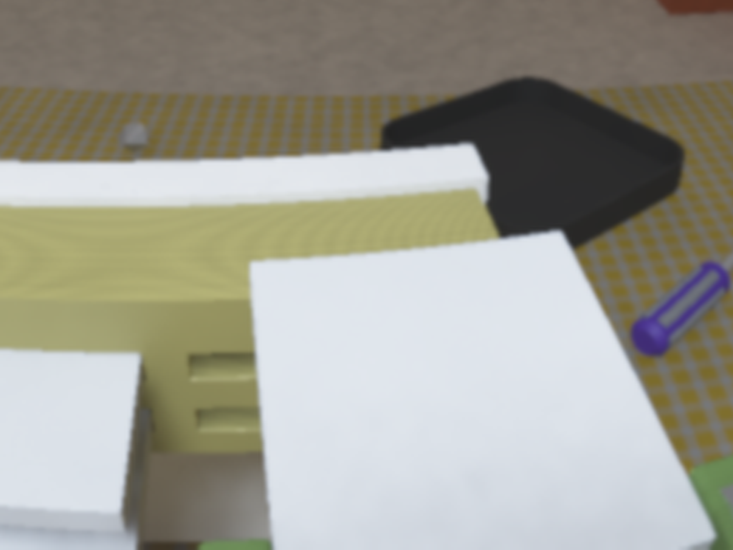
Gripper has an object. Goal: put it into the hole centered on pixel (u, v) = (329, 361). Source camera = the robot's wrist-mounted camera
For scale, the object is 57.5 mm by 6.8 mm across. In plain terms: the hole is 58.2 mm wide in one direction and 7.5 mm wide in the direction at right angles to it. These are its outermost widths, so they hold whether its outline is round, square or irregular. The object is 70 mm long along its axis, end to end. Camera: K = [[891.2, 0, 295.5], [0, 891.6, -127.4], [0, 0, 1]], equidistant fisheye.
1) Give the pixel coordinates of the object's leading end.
(409, 263)

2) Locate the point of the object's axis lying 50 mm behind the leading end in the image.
(474, 484)

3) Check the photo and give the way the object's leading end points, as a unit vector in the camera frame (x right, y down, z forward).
[-0.09, -0.30, 0.95]

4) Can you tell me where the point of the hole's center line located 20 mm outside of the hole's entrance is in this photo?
(337, 429)

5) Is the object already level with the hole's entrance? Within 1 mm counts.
No

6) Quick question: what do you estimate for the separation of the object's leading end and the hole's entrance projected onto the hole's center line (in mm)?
9.9 mm

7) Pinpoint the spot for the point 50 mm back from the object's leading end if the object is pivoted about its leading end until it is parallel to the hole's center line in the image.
(466, 468)

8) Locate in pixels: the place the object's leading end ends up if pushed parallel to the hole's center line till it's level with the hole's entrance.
(400, 233)

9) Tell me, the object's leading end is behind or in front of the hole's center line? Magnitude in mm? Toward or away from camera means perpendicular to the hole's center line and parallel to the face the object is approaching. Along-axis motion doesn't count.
In front, 30.6 mm

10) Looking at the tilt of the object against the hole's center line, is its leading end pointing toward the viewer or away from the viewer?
Toward

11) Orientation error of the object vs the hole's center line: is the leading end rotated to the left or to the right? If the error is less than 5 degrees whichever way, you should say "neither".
neither

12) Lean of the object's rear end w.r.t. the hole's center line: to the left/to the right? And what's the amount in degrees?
Right, 1 degree
